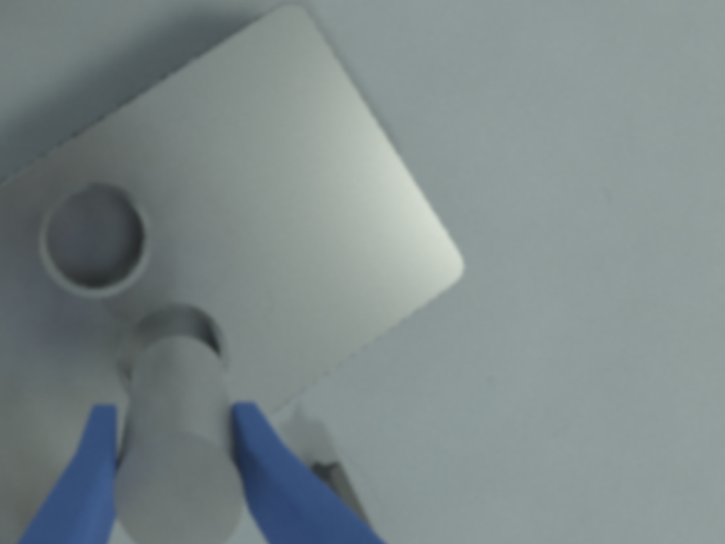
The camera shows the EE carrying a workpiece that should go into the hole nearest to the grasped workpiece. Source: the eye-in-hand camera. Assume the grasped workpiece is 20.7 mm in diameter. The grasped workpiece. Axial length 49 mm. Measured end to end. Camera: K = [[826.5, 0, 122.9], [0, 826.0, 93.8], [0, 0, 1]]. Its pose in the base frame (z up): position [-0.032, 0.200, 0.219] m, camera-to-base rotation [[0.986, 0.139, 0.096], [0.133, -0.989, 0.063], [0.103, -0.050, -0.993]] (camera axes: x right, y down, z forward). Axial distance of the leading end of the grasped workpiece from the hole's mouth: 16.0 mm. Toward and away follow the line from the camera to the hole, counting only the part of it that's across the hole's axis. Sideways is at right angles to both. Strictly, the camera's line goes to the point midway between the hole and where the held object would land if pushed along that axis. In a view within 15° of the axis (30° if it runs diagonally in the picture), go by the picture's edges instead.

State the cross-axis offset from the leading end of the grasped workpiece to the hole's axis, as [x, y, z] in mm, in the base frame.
[1.1, 0.9, 0.0]
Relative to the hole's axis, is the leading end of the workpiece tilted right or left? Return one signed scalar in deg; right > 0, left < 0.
11
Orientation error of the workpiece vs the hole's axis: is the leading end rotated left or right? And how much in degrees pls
Right, 11°
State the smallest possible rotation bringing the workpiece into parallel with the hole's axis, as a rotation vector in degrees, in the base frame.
[-5, 9, 0]
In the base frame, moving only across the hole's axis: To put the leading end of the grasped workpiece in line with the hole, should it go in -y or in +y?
+y
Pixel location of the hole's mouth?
(172, 359)
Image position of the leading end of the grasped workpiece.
(179, 383)
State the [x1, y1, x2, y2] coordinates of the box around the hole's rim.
[123, 309, 222, 410]
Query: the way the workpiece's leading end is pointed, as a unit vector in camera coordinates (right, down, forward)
[0.07, -0.02, 1.00]
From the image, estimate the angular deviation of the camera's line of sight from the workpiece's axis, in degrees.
20°
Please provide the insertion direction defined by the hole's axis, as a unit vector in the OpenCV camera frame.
[-0.10, 0.05, 0.99]
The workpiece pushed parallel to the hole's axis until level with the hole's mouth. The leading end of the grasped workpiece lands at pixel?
(167, 363)
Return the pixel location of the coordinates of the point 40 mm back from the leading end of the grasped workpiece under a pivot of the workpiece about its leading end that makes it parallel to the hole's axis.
(219, 453)
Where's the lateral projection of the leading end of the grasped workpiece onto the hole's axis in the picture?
(184, 379)
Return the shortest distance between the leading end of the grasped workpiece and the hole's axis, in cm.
0.1 cm
